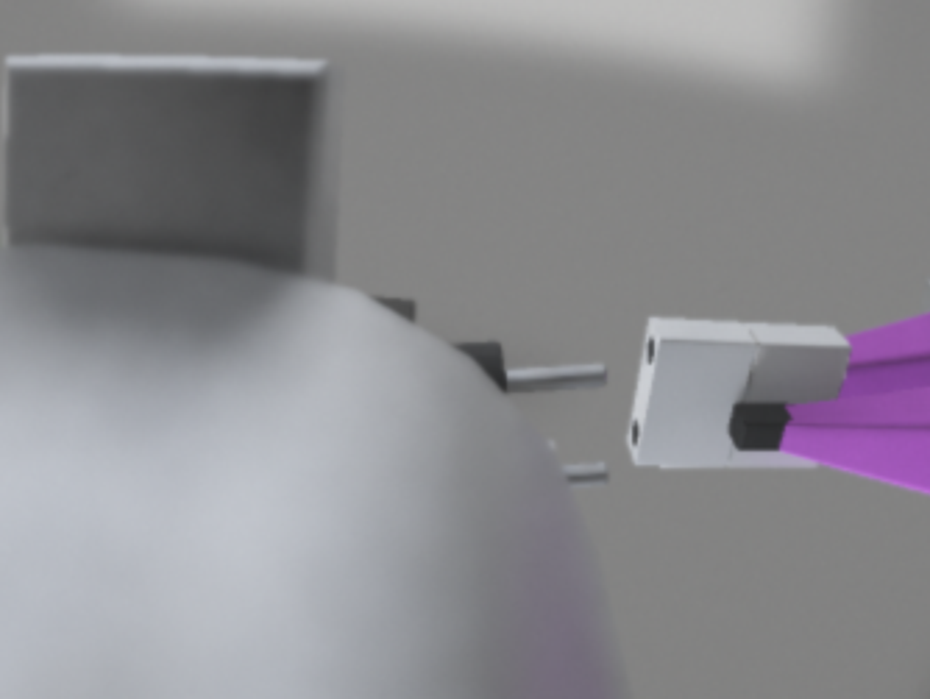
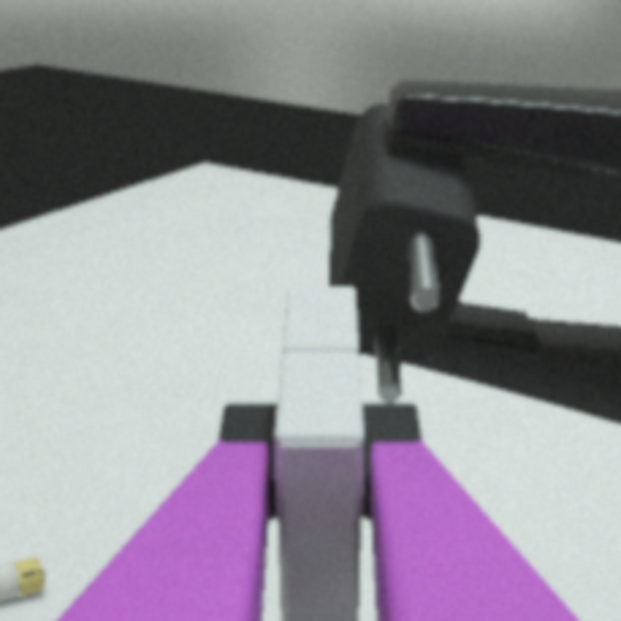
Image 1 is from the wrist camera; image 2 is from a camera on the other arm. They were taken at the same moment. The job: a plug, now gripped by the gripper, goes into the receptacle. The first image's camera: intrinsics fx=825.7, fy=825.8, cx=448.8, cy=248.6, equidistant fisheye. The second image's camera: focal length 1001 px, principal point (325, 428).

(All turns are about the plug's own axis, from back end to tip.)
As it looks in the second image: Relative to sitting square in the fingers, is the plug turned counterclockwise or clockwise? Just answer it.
Clockwise
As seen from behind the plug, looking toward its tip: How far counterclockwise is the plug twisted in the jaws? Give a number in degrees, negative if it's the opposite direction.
5
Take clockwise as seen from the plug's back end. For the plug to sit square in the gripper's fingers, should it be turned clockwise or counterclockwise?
Clockwise
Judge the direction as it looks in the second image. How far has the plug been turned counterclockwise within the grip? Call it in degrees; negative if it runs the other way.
-5
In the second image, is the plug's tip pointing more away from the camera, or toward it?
Toward
